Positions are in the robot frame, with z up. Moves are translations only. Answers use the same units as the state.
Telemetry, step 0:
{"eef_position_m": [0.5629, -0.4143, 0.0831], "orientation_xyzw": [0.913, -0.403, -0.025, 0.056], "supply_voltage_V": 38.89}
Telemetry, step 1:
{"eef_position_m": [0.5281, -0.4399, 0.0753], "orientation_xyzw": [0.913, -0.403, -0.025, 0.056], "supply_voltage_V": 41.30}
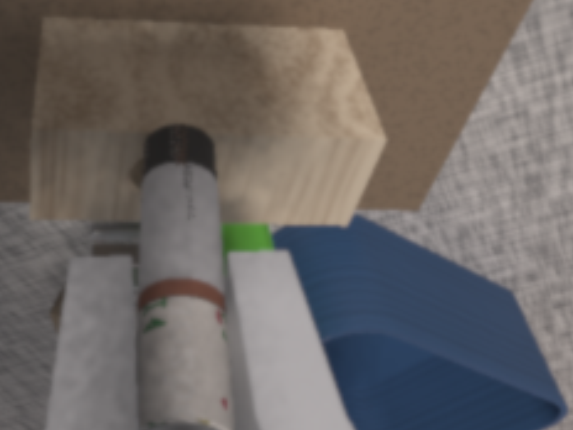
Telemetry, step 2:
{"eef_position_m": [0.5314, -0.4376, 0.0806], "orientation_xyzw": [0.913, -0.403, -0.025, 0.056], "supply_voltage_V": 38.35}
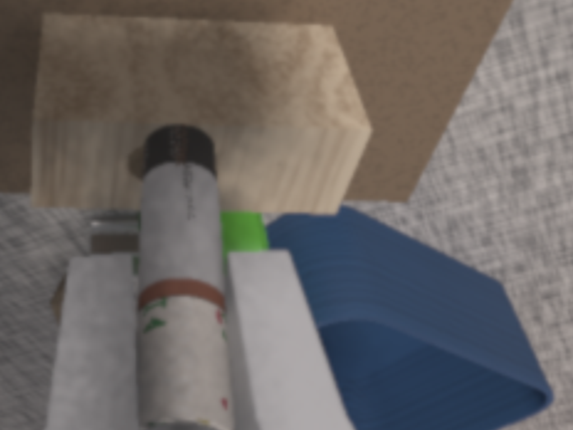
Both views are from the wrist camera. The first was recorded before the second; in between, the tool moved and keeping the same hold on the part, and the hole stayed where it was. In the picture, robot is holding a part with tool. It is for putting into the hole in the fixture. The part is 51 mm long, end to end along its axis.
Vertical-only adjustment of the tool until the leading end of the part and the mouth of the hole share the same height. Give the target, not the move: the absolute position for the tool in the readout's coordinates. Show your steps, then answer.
Now at [0.5314, -0.4376, 0.0806]
Move by [0.0000, 0.0000, -0.0071]
x: 0.5314 + 0.0000 = 0.5314
y: -0.4376 + 0.0000 = -0.4376
z: 0.0806 - 0.0071 = 0.0735
Answer: [0.5314, -0.4376, 0.0735]
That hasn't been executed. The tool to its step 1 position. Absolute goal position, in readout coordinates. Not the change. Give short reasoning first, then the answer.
Now at [0.5314, -0.4376, 0.0806]
Move by [-0.0033, -0.0023, -0.0053]
x: 0.5314 - 0.0033 = 0.5281
y: -0.4376 - 0.0023 = -0.4399
z: 0.0806 - 0.0053 = 0.0753
Answer: [0.5281, -0.4399, 0.0753]
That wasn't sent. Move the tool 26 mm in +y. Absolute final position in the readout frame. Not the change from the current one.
[0.5314, -0.4116, 0.0806]
